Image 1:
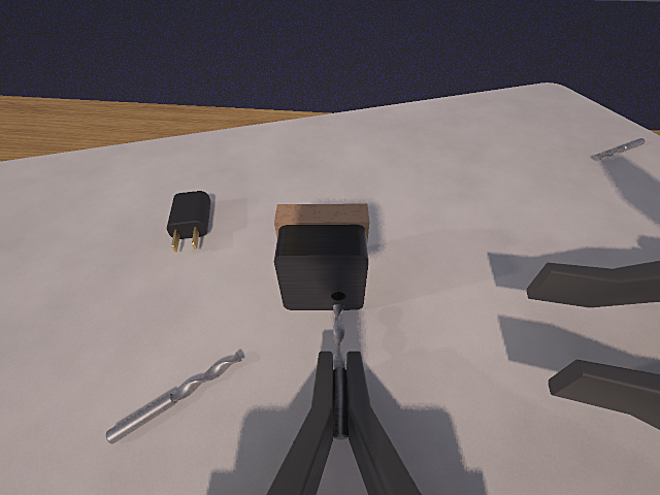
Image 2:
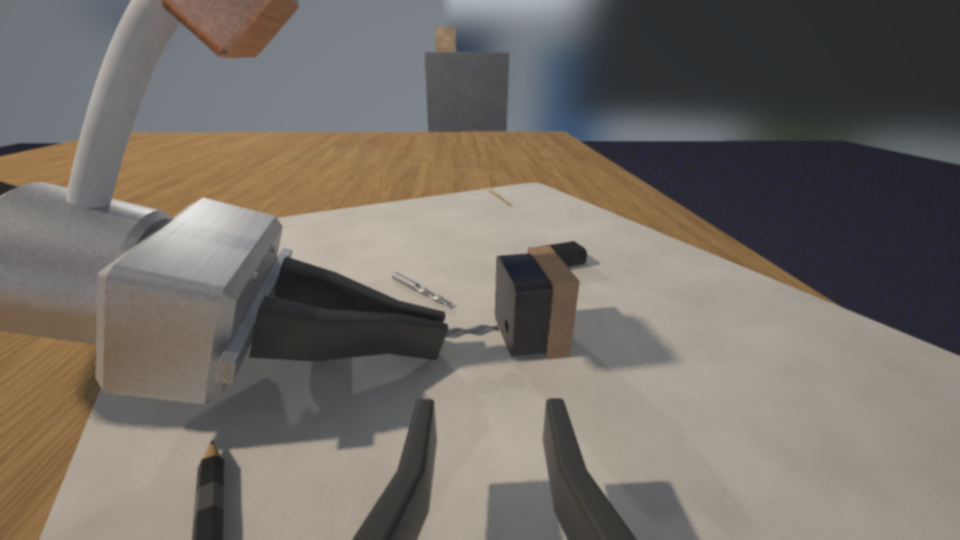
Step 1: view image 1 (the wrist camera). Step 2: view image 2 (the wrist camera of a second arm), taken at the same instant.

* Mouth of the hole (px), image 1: (338, 296)
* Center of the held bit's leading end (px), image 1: (338, 305)
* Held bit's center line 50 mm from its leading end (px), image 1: (340, 405)
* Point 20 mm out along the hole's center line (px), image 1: (339, 329)
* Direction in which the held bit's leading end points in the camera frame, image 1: [0.00, -0.74, 0.67]
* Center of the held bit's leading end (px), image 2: (497, 328)
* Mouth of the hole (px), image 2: (506, 326)
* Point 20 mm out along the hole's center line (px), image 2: (473, 329)
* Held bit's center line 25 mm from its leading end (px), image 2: (455, 332)
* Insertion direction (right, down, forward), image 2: [0.98, -0.08, 0.17]
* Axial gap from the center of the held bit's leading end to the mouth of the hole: 5 mm
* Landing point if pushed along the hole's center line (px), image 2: (506, 327)
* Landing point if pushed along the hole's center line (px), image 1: (338, 297)
